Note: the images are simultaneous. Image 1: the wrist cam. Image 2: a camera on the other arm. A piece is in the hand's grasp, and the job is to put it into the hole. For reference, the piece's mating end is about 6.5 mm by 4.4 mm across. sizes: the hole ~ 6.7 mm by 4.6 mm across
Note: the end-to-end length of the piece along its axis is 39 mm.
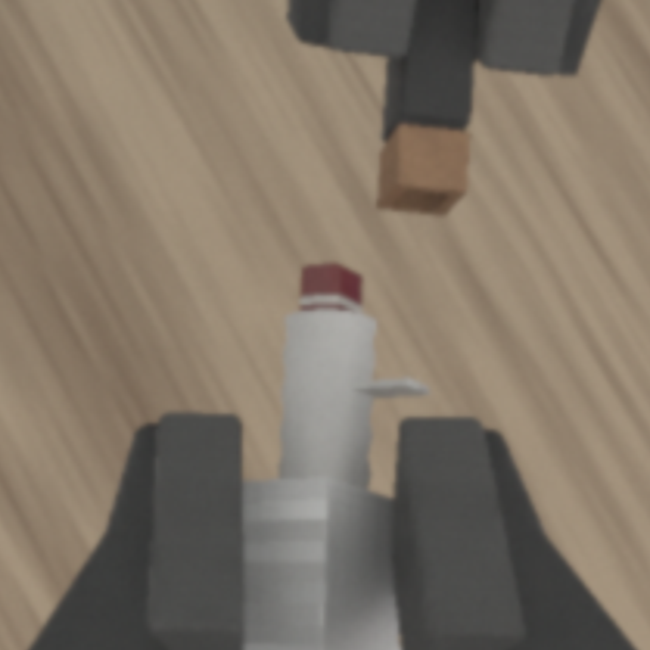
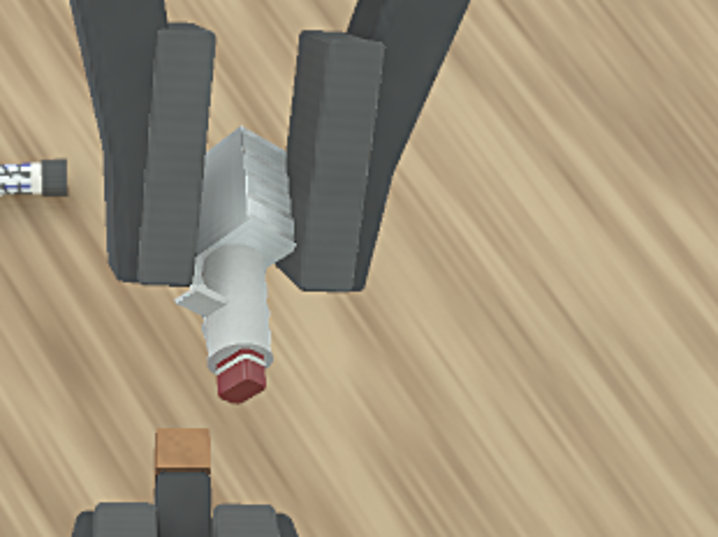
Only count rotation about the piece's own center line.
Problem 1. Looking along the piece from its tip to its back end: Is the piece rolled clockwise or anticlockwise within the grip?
clockwise
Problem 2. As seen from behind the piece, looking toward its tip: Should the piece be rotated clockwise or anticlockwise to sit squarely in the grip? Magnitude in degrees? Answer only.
31 deg clockwise
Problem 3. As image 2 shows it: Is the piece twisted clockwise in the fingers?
yes
